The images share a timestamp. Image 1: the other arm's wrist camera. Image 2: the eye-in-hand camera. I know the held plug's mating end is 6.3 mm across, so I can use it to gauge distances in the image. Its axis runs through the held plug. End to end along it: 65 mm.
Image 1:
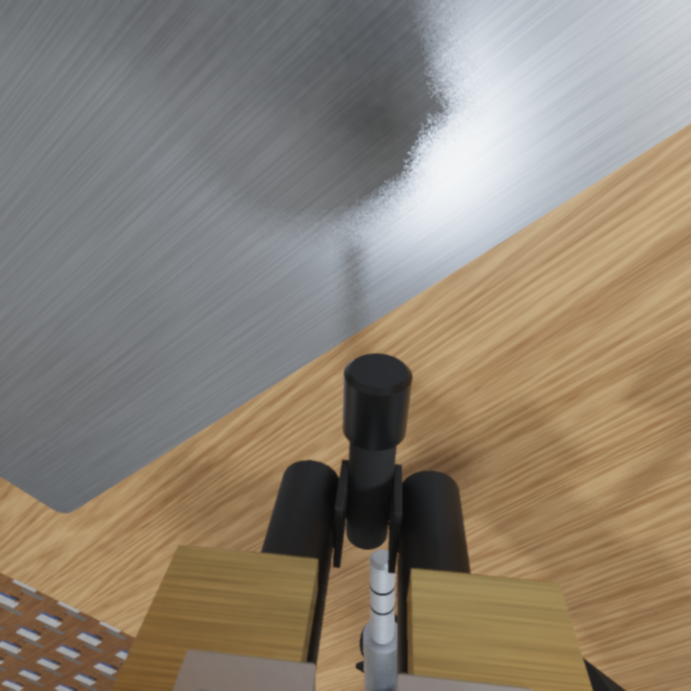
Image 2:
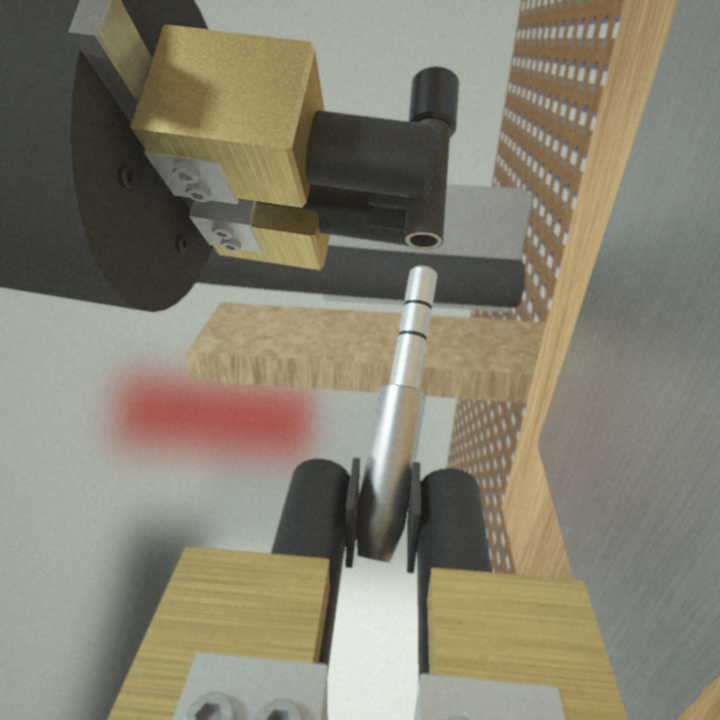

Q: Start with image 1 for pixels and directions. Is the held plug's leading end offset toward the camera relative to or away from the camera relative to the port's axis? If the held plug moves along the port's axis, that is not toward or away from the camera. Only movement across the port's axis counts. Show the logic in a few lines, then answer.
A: Image 1: tip at [382, 556], port at [366, 531]
Image 2: tip at [424, 270], port at [423, 240]
Let g be the gap along the axis, d the offset away from image 1's camera, and s the offset to the right in image 1
s ≈ 4.2 mm
In image 1 it looks 5.4 mm out along the axis: 0.6 g - 0.8 d + 0.02 s = 5.4
In image 2 it looks 6.8 mm out along the axis: 0.9 g - 0.44 s = 6.8
Solving: g = 9.6 mm, d = 0.6 mm
Final answer: Away

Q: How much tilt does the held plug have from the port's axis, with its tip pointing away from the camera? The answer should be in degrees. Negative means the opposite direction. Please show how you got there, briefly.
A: Tip at [382, 556]
50 mm back along its center line: [382, 678]
If it were straight, that would be at [371, 660]
The difference has a component of 16.6 px toward the camera
At about 3.67 px/mm, that's 16.6 / 3.67 = 4.5 mm
Its tail end leans asin(4.5 / 50) = 5° that way, so its tip points away from the camera
Final answer: +5

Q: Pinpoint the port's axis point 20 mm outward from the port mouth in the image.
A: [363, 582]

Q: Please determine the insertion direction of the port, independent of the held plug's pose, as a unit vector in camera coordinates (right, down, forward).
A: [0.02, -0.84, -0.55]

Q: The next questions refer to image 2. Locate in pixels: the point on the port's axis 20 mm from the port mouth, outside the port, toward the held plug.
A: [417, 317]

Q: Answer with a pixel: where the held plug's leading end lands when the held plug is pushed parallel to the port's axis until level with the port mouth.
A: [426, 232]

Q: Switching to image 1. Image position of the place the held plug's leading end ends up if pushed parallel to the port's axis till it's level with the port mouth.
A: [384, 531]
